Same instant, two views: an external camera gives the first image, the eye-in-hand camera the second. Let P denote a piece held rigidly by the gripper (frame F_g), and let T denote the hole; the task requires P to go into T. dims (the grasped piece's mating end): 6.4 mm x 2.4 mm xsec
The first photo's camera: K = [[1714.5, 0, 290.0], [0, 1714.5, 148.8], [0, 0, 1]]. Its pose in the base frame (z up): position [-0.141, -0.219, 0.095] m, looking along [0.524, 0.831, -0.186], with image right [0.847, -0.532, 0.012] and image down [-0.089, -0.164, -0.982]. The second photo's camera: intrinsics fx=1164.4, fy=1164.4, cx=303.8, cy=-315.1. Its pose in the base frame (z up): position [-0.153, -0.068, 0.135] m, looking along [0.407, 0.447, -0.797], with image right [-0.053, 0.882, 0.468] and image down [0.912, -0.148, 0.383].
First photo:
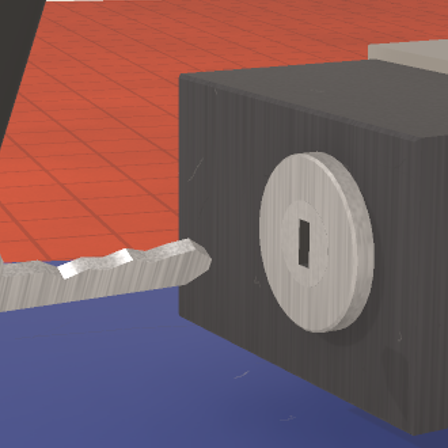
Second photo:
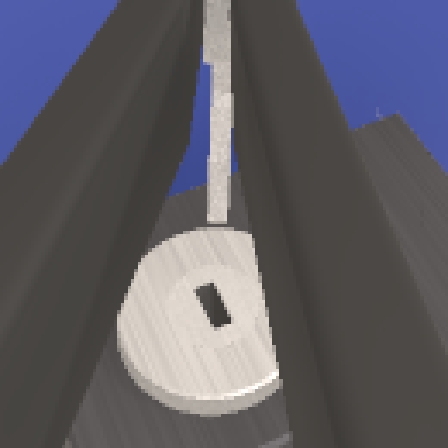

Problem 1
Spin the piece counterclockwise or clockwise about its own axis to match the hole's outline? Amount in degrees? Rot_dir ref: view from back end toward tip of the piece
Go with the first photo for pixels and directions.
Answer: 28 deg counterclockwise
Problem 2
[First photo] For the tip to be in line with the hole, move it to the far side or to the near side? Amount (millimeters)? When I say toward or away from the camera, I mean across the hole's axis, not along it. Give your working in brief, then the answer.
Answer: The first photo: tip at [206, 258], hole at [304, 243]
The second photo: tip at [218, 217], hole at [213, 305]
Let g be the gap along the axis, d the offset away from the first photo's camera, and s the offset downward in the first photo
s ≈ 0.2 mm
In the first photo it looks 13.6 mm out along the axis: 0.85 g + 0.53 d = 13.6
In the second photo it looks 0.3 mm across the axis (right is positive): 0.75 d - 0.67 s = 0.3
Solving: g = 15.6 mm, d = 0.6 mm
Final answer: 0.6 mm to the near side
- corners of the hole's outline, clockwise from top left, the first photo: [299, 218], [309, 222], [309, 268], [298, 264]
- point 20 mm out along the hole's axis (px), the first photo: [179, 261]
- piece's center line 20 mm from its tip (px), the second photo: [222, 97]
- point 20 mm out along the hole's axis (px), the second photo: [216, 195]
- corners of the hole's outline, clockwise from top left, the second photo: [194, 289], [212, 281], [233, 322], [214, 330]
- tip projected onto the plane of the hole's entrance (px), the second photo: [215, 302]
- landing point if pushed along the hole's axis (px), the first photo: [302, 245]
